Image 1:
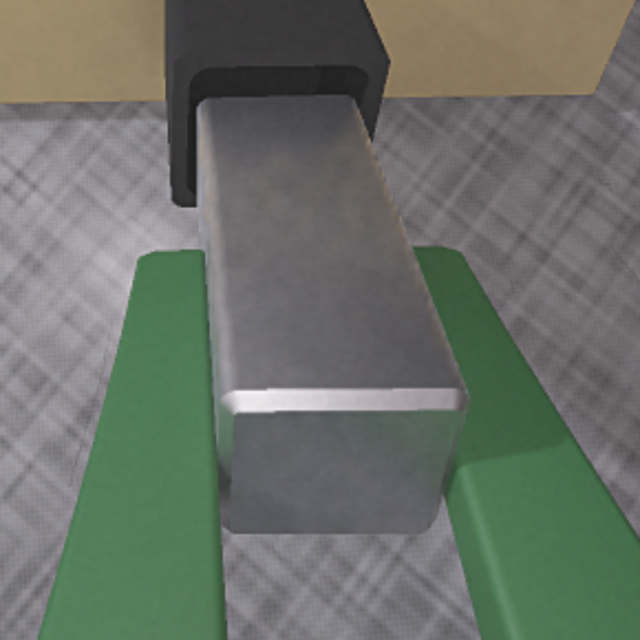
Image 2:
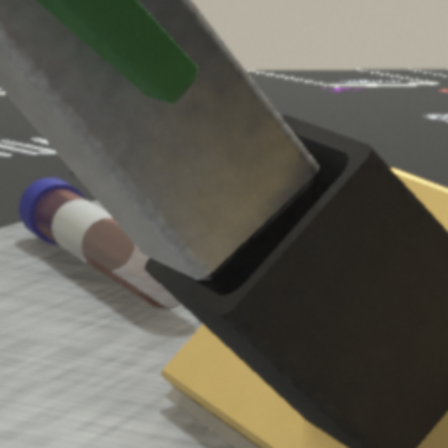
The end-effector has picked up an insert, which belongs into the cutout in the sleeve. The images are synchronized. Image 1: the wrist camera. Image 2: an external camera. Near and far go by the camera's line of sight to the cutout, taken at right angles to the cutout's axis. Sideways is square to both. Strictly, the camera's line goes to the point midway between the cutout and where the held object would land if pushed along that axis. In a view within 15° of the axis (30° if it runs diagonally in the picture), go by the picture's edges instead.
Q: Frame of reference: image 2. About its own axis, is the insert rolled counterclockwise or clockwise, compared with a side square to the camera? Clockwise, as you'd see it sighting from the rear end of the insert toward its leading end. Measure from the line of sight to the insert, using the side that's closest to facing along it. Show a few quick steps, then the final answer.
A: Across its leading end, its midline runs from [181, 266] to [286, 168]
Square to the camera, that would run from [176, 262] to [291, 171]
So it's rolled about 12° counterclockwise
So: Counterclockwise
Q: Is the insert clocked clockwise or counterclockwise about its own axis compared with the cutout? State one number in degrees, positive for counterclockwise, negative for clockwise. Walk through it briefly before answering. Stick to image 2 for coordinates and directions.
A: Across its leading end, its midline runs from [181, 266] to [286, 168]
Matched to the cutout, that would run from [180, 266] to [287, 168]
So it's rolled about 2° counterclockwise
So: 2
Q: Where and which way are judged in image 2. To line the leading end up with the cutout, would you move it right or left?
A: Right
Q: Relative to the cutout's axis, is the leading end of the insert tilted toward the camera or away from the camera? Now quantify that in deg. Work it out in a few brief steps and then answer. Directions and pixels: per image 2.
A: Leading end at [234, 216]
20 mm back along its center line: [125, 82]
If it were straight, that would be at [112, 96]
The difference has a component of 2.7 px away from the camera
At about 3.25 px/mm, that's 2.7 / 3.25 = 0.8 mm
Its rear end leans asin(0.8 / 20) = 2° that way, so its leading end points toward the camera
So: Toward, 2°
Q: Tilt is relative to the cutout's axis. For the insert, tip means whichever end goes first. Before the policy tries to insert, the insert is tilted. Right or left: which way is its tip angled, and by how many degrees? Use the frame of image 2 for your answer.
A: Left, 6 degrees
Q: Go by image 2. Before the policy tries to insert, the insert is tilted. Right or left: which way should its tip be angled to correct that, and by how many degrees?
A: Right, 6 degrees
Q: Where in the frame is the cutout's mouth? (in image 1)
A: [273, 135]
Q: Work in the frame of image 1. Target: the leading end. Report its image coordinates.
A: [272, 155]
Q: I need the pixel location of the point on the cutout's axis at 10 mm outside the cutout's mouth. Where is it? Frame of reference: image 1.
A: [285, 192]
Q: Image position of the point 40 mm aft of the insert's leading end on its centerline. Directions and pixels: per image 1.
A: [329, 442]
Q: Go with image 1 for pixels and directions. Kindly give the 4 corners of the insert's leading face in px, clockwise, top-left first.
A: [205, 100], [346, 97], [333, 205], [205, 207]
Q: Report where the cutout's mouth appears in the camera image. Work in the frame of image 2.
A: [253, 209]
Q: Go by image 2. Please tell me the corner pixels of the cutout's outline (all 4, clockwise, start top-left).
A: [276, 126], [357, 157], [229, 301], [156, 259]
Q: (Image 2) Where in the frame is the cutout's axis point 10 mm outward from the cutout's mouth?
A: [195, 151]
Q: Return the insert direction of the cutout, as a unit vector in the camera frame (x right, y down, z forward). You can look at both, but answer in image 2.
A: [0.56, 0.61, 0.56]
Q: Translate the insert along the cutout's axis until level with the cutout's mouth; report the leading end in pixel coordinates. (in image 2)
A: [241, 223]
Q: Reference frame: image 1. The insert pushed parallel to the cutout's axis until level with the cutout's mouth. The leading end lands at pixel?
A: [271, 148]
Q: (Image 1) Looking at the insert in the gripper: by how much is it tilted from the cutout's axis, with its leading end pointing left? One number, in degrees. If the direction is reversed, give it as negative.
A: 0
